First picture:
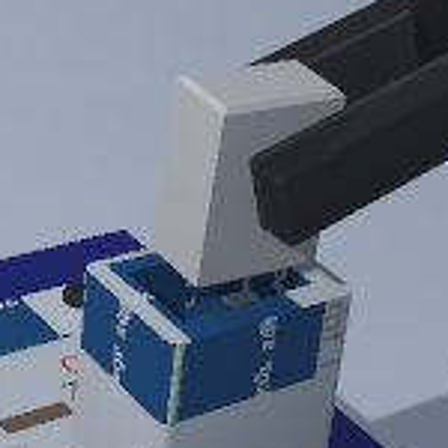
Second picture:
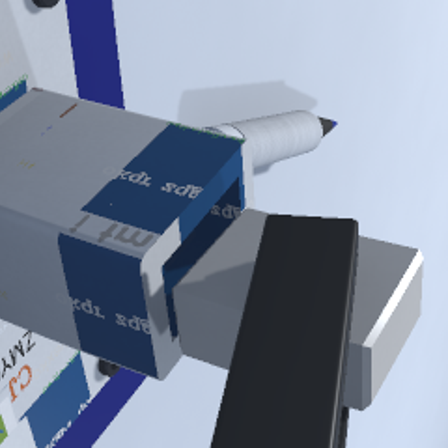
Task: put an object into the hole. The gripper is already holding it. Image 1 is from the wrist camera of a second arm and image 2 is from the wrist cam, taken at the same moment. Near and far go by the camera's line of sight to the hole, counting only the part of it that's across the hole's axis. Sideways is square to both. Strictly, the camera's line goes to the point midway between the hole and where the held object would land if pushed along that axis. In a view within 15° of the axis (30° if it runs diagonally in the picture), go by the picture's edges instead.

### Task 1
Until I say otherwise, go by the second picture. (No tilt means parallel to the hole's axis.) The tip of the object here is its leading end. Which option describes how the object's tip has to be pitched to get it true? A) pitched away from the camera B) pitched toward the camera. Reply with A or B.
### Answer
B
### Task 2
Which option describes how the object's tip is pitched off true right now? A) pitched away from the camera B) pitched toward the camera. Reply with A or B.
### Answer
A
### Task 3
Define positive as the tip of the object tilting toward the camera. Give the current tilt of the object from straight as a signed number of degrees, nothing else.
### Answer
-2
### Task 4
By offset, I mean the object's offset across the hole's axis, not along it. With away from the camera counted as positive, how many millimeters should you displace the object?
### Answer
1.0 mm
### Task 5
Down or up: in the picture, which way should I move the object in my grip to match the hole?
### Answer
up
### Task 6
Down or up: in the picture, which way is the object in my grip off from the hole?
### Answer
down
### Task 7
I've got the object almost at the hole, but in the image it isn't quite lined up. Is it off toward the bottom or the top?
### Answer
bottom
